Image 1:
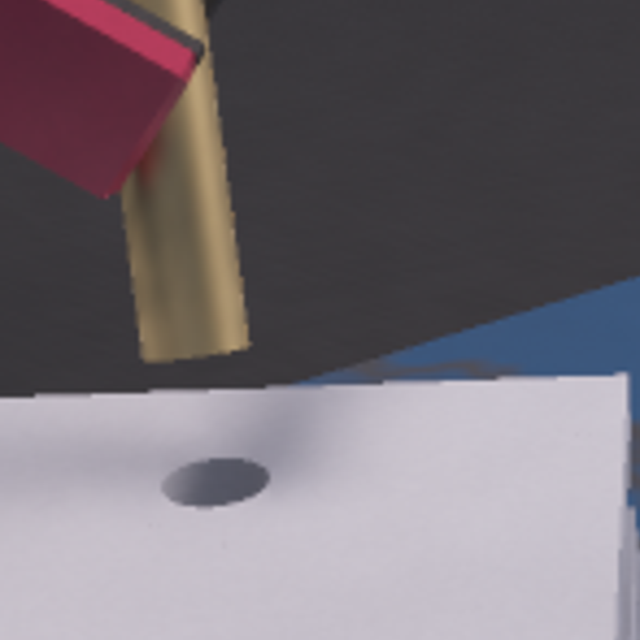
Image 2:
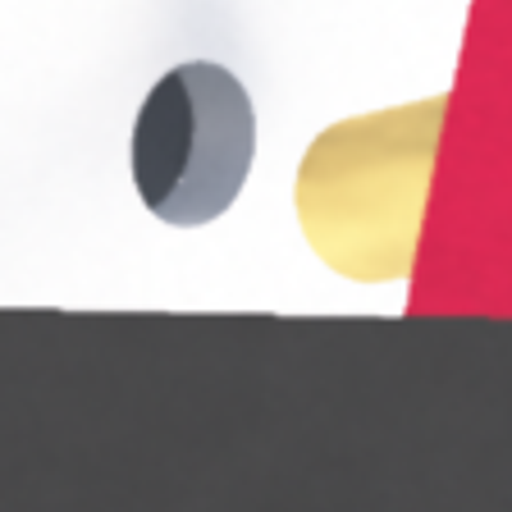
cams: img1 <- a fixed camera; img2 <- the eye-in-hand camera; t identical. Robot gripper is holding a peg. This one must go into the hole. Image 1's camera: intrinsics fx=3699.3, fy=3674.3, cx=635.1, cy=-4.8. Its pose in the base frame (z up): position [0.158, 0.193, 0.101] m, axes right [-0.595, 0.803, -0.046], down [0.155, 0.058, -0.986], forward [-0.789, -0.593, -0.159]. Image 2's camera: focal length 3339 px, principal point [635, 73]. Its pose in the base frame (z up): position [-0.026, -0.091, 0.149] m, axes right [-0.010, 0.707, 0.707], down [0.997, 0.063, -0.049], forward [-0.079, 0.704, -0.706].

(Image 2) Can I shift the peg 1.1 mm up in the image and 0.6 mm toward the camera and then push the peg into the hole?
No. Tilt the peg's tail end 11° down in the image and 17° away from the camera, pivoting on its tip. Then make that move, and slide it straight in.

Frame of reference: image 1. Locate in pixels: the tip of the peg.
[196, 353]

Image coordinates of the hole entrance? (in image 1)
[215, 482]

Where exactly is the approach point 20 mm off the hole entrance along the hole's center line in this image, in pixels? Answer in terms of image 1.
[191, 237]

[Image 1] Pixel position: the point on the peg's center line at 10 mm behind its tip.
[178, 219]

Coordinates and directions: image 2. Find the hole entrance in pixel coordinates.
[194, 145]

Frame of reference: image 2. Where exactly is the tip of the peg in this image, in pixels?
[368, 199]

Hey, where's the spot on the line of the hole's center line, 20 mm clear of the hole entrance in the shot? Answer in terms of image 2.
[506, 197]

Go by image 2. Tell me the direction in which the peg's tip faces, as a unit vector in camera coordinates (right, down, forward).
[-0.57, 0.14, 0.81]

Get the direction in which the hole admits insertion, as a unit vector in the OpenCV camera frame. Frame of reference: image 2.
[-0.77, -0.10, 0.64]

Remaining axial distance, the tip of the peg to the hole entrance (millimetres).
11.3 mm

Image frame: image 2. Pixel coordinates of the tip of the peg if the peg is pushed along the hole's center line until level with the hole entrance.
[199, 169]

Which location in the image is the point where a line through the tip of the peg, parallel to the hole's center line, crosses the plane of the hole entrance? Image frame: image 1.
[210, 490]

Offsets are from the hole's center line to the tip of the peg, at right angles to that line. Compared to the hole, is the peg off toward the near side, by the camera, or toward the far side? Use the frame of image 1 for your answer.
Toward the near side, 1.2 mm.

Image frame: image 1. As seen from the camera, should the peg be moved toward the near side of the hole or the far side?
far

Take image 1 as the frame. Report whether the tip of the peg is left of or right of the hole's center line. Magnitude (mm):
0.5 mm left

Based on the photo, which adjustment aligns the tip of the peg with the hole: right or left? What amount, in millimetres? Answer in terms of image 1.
0.5 mm right
